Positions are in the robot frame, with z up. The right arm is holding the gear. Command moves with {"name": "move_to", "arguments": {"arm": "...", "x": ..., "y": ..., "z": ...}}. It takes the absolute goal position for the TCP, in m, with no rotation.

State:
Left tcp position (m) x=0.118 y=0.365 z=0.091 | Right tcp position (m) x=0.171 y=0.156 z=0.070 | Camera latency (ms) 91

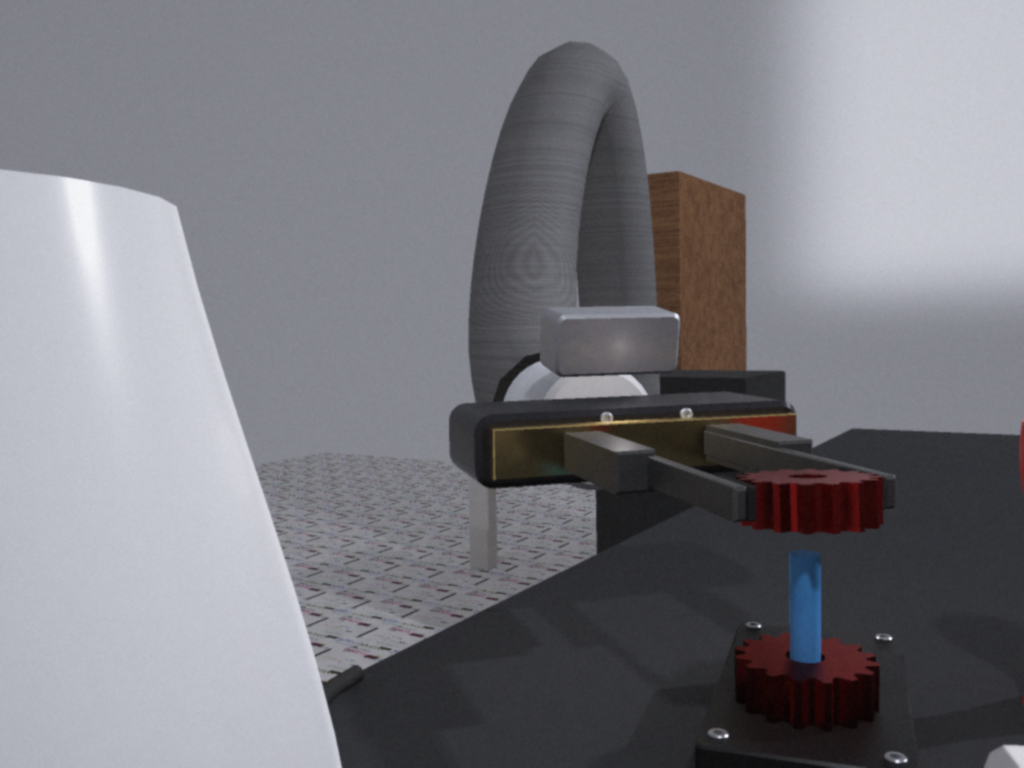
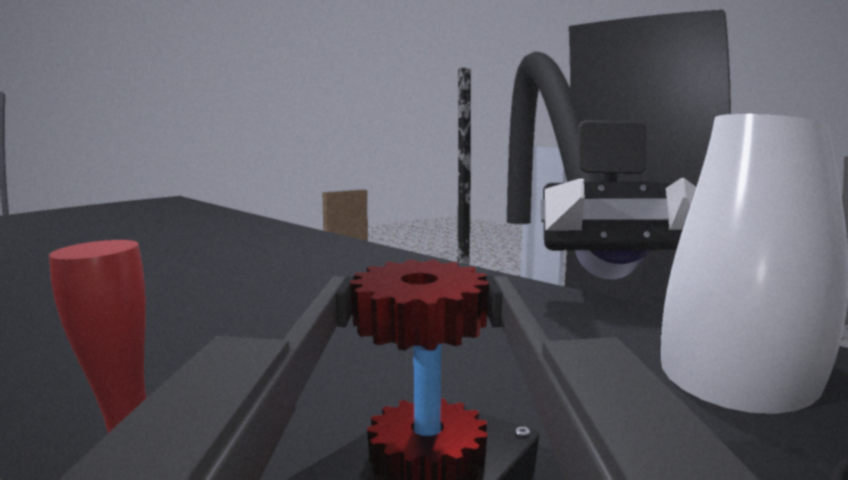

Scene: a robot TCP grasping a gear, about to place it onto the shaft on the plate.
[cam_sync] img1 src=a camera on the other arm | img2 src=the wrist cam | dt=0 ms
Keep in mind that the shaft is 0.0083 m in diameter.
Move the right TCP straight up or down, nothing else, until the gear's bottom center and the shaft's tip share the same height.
{"name": "move_to", "arguments": {"arm": "right", "x": 0.171, "y": 0.156, "z": 0.062}}
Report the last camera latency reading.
91 ms
